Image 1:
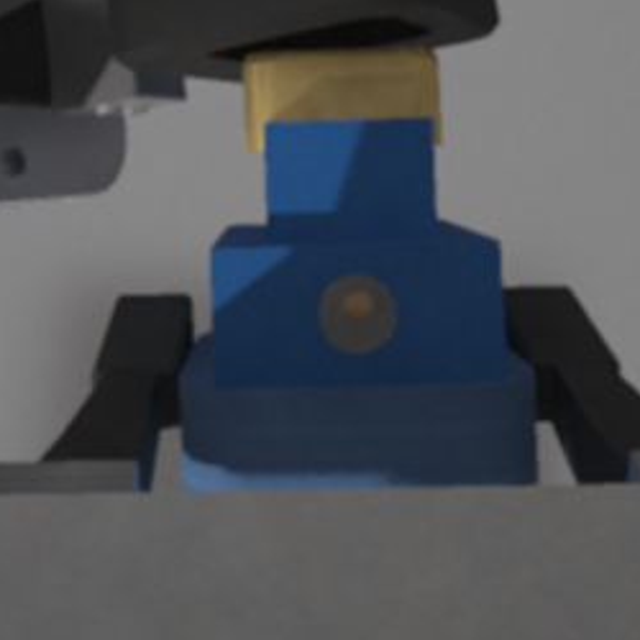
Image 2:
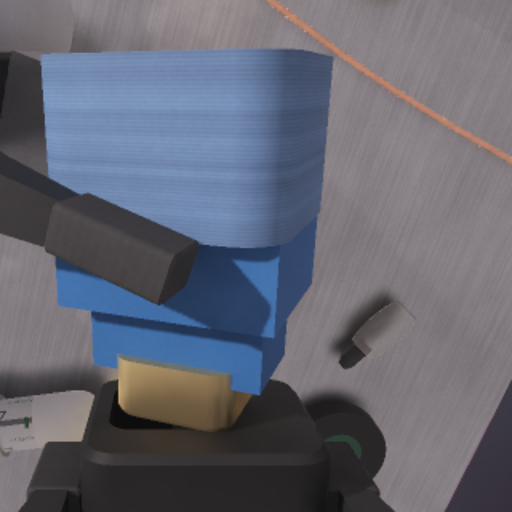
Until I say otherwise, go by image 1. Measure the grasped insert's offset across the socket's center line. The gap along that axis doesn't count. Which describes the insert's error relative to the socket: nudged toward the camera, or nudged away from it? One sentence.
It's nudged away from the camera.
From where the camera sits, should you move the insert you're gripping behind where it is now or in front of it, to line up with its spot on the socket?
In front
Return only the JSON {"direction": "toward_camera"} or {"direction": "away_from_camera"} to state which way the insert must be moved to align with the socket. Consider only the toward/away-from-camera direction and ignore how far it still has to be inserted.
{"direction": "toward_camera"}
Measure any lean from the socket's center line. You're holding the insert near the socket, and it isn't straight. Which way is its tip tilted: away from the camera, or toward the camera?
toward
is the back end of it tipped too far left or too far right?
left
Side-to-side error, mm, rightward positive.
1.3 mm
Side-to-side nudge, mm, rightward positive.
-1.3 mm
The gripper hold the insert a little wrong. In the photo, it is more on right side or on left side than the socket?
Right side
